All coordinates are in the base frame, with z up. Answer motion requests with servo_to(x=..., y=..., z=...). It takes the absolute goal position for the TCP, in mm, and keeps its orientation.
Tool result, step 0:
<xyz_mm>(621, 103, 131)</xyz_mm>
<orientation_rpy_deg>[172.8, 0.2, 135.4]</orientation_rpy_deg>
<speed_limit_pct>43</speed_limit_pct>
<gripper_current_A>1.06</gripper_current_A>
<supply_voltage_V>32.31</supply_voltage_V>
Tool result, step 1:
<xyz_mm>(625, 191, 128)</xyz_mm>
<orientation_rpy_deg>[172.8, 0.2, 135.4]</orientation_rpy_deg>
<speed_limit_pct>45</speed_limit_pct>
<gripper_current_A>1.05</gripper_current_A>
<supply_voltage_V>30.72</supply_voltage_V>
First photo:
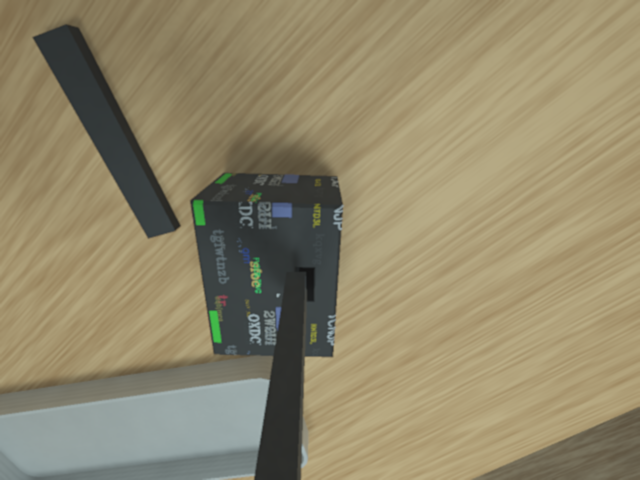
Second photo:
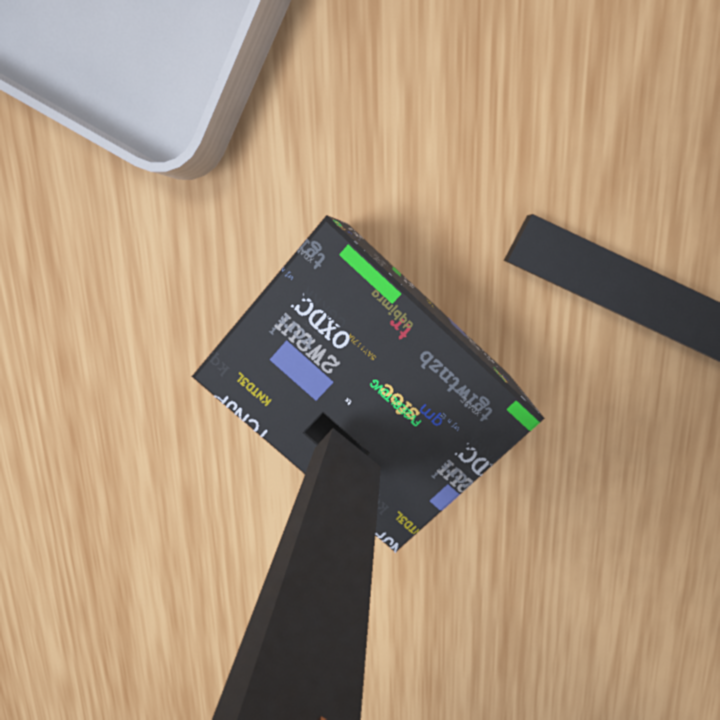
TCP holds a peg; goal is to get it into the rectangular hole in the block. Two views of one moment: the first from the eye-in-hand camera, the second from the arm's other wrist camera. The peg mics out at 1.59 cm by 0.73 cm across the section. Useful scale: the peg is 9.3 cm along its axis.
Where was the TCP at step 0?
(621, 103, 131)
